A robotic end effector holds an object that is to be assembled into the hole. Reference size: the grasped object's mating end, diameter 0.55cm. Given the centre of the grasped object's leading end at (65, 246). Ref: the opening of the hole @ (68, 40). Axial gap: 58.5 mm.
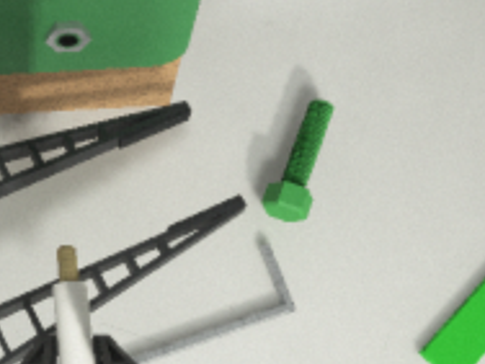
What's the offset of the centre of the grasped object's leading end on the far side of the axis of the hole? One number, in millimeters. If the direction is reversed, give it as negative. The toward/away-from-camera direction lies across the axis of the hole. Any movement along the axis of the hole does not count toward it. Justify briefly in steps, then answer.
Tip at (65, 246), hole at (68, 40)
Gap along the axis ≈ 58.5 mm
Pushed straight in, it lands at (56, 50)
Its miss has a component of 8.8 px farther from the camera
Scale that way ≈ 1.96 px/mm
Offset = 8.8 / 1.96 = 4.5 mm
So: 4.5

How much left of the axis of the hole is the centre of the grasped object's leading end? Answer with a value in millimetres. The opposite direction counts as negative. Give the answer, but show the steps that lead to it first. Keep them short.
Tip at (65, 246), hole at (68, 40)
Gap along the axis ≈ 58.5 mm
Pushed straight in, it lands at (56, 50)
Its miss has a component of 12.1 px left
Scale that way ≈ 3.49 px/mm
Offset = 12.1 / 3.49 = 3.5 mm
So: 3.5

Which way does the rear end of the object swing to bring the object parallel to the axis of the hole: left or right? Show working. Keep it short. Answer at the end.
Tip at (65, 246)
30 mm back along its center line: (76, 353)
If it were straight, that would be at (71, 353)
The difference has a component of 5.1 px right
At about 3.67 px/mm, that's 5.1 / 3.67 = 1.4 mm
Its rear end leans asin(1.4 / 30) = 3° that way, so its tip points left
So: left
